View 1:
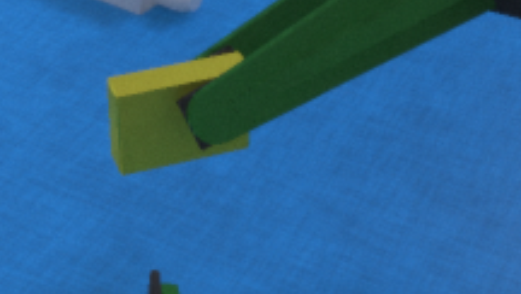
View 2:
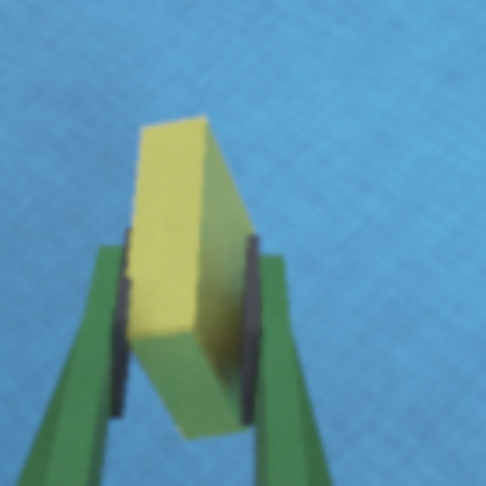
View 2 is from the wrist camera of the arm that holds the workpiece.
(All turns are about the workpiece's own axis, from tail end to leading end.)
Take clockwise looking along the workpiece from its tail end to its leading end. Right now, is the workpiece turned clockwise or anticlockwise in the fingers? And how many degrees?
20 degrees anticlockwise
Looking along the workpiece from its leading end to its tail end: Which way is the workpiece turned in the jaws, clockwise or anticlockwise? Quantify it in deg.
20 degrees clockwise
